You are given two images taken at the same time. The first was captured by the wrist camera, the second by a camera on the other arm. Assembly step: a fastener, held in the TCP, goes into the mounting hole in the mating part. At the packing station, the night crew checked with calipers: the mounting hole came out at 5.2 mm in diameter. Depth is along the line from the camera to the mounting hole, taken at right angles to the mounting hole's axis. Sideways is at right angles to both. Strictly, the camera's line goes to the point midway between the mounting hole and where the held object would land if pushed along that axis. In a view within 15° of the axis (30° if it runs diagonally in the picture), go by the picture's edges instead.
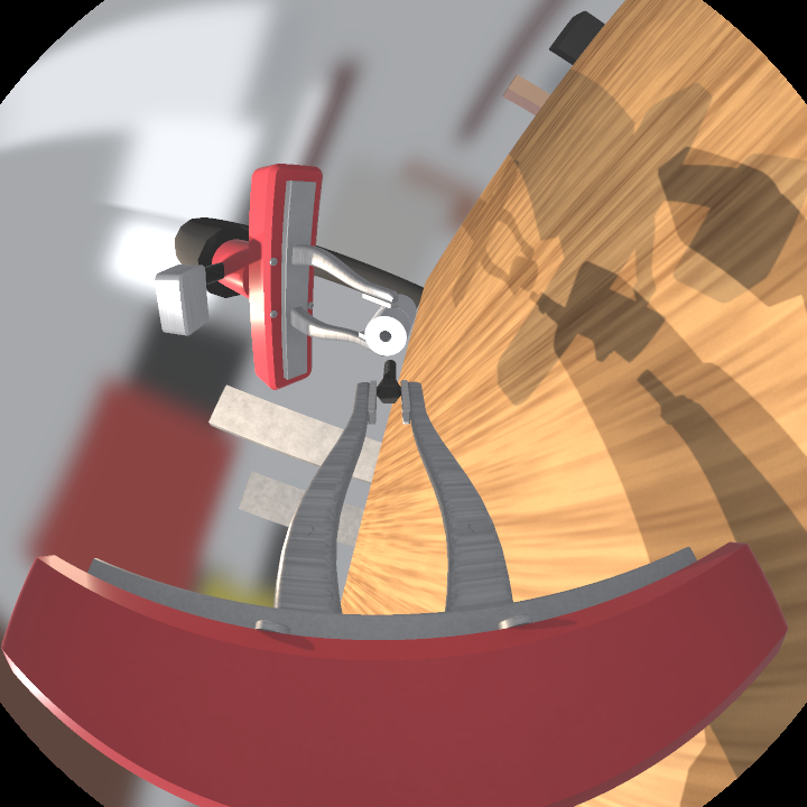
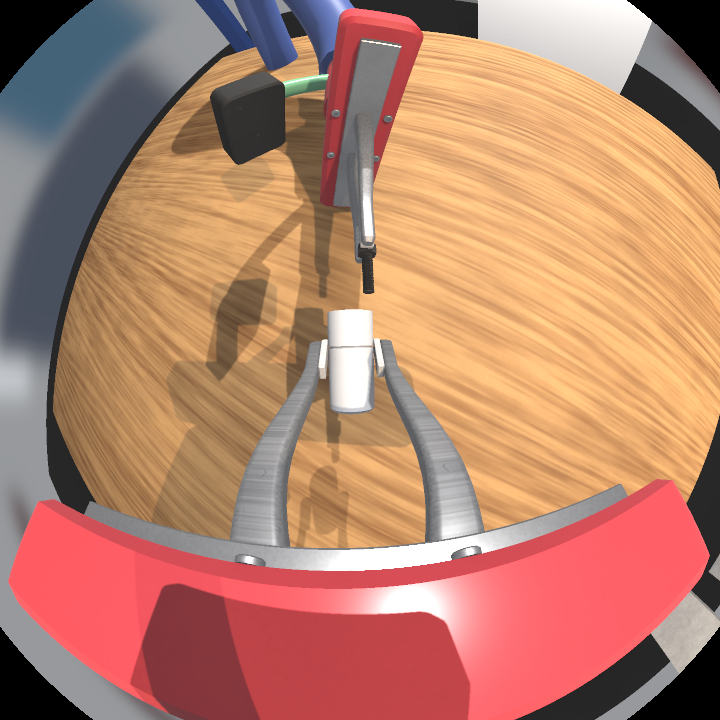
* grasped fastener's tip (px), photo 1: x=390, y=364
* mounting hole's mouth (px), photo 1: x=385, y=336
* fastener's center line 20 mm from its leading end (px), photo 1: x=388, y=390
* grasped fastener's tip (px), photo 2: x=368, y=292
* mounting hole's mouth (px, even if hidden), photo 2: x=349, y=312
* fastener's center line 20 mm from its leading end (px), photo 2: x=366, y=250
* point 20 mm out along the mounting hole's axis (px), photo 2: x=348, y=264
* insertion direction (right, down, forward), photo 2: [0.03, 1.00, 0.06]
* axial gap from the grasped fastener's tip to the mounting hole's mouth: 8.9 mm
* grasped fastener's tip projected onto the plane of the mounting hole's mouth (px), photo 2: x=369, y=313
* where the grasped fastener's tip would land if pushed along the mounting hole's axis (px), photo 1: x=394, y=355
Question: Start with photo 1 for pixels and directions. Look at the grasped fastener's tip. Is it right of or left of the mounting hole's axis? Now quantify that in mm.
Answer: right, 6.9 mm
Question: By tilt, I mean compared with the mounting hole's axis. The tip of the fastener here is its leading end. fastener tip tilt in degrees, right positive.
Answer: -8.5
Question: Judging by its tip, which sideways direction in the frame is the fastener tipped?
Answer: Left
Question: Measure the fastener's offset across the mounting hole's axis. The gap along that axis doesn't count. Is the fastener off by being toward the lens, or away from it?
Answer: Away from the lens, 6.6 mm.
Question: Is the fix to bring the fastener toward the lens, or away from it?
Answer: Toward the lens, 6.6 mm.
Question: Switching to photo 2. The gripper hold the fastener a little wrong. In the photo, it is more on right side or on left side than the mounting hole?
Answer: Right side
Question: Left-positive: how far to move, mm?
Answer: 8.0 mm
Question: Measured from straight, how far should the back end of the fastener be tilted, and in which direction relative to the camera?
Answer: 8.9°, toward the camera
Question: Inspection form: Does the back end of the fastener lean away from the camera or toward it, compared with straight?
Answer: The back end leans 8.9° away from the camera.
